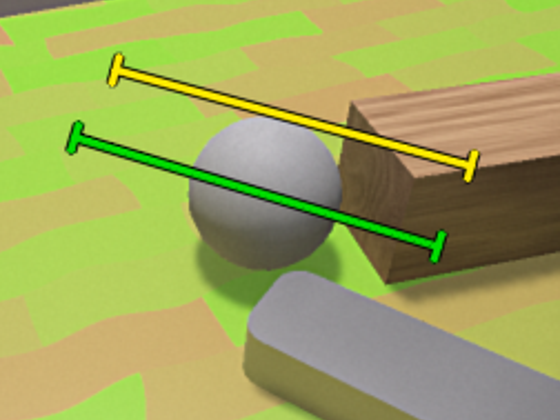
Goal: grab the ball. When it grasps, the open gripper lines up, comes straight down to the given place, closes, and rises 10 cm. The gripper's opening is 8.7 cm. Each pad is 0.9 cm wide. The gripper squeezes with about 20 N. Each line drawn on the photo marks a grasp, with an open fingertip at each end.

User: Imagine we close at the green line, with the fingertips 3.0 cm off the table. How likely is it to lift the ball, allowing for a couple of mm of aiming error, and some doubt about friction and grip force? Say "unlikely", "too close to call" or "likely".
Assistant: unlikely
